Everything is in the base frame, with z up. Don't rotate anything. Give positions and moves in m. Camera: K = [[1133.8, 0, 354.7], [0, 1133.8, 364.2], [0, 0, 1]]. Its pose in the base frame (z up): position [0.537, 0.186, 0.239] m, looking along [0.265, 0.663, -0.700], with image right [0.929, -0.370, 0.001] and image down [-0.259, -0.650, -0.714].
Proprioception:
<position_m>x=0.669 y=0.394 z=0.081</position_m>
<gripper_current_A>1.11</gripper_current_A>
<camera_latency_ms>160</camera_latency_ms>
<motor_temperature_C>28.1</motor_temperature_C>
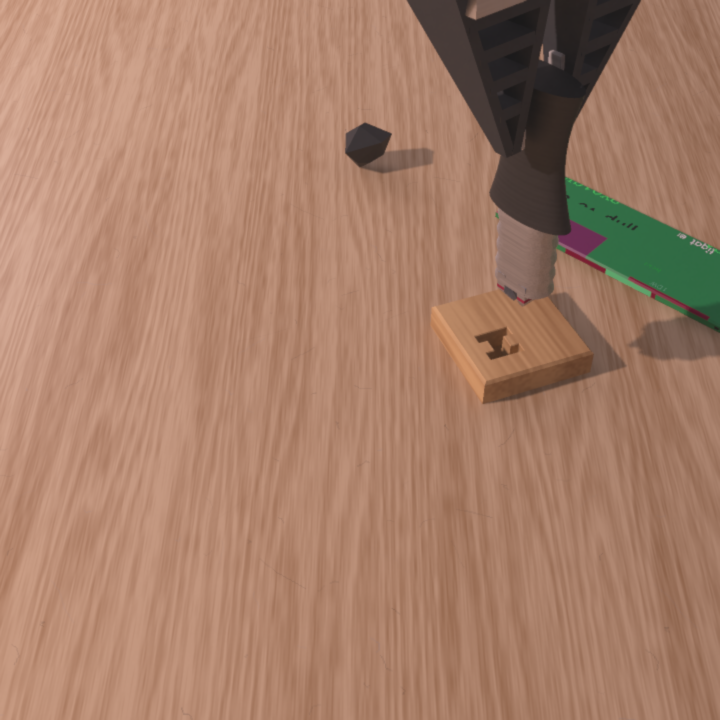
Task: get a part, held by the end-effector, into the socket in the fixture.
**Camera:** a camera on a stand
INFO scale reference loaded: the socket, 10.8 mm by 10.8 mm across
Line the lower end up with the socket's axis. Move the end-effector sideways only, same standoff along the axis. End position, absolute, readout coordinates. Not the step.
x=0.665 y=0.397 z=0.081
